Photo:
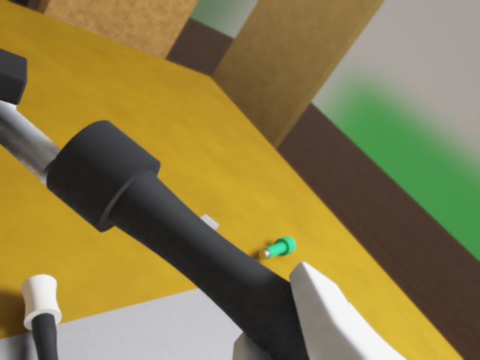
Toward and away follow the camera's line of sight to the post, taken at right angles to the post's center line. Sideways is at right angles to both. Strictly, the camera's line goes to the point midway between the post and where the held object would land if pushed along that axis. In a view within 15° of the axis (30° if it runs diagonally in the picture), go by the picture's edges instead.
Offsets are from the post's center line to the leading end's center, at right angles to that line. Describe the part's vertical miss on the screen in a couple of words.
Too far up
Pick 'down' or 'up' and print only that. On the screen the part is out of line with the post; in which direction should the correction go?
down
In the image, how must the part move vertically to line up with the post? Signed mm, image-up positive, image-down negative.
-5.0 mm
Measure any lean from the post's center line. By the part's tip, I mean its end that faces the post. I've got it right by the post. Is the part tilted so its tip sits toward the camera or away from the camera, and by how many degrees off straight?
Tip toward the camera, 13°
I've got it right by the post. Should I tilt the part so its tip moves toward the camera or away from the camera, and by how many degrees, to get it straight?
Tip away from the camera, 13°
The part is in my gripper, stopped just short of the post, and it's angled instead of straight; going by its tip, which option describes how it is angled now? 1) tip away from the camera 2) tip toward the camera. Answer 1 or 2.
2
